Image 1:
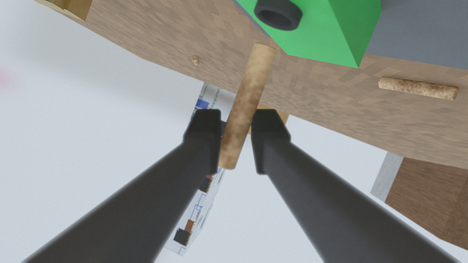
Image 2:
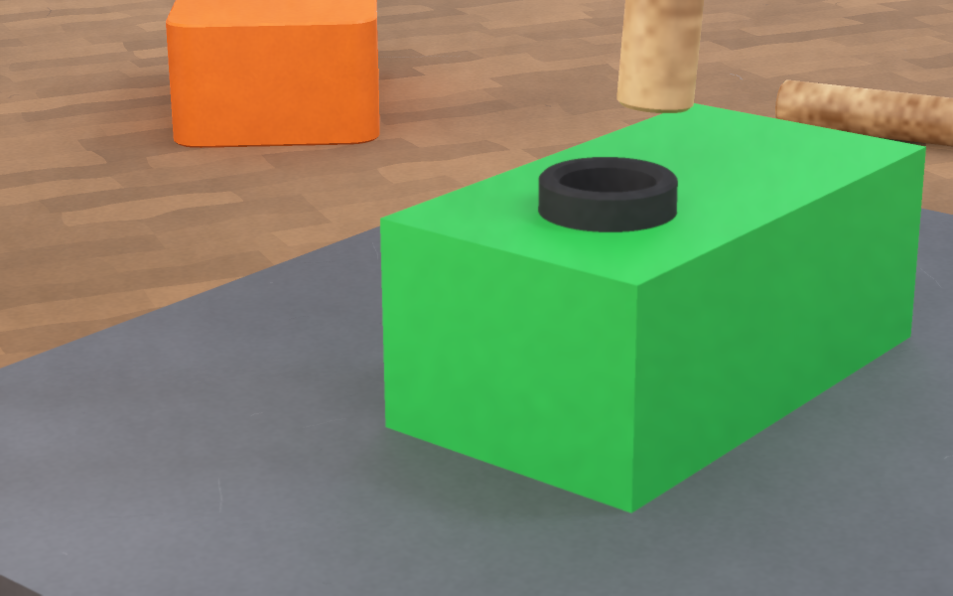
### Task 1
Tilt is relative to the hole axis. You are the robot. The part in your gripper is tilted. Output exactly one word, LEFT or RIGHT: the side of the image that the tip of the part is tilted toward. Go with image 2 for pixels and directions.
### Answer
LEFT

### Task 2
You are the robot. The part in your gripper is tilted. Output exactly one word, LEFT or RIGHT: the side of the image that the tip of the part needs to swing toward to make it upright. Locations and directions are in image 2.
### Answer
RIGHT

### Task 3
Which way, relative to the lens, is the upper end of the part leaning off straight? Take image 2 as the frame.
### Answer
Away from the lens

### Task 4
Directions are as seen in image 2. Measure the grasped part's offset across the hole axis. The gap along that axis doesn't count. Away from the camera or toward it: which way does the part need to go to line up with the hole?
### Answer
toward

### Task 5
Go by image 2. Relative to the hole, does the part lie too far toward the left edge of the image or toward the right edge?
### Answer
It lies too far toward the right edge.

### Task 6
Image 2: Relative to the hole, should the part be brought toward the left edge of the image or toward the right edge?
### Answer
It should be brought toward the left edge.
